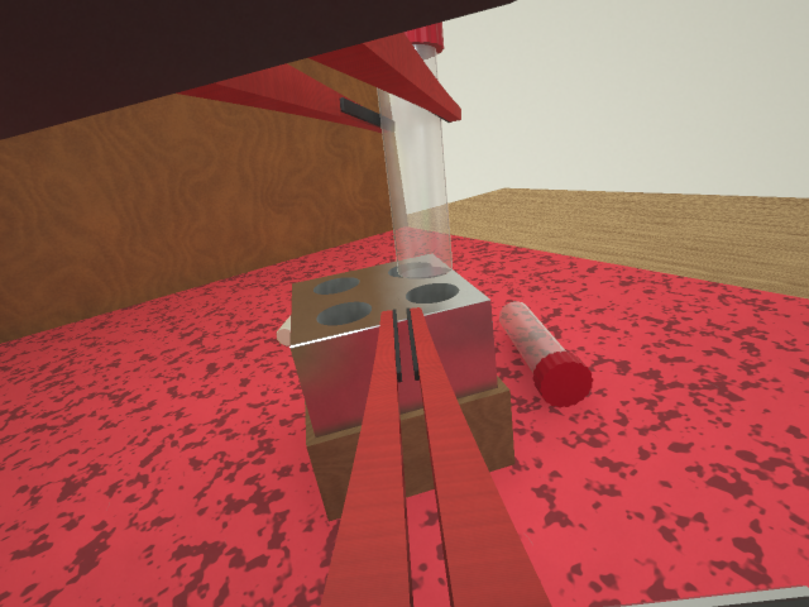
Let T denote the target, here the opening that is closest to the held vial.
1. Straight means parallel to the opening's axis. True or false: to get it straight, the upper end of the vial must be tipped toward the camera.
True

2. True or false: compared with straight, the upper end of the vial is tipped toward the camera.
False

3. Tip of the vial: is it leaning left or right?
Left.

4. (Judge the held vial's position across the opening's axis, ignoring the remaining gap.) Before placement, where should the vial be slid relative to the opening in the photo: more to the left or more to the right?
It should be slid more to the right.

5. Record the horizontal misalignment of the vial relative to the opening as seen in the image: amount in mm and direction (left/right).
1.7 mm left

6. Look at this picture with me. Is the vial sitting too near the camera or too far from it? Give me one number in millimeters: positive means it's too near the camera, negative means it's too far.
+5.7 mm
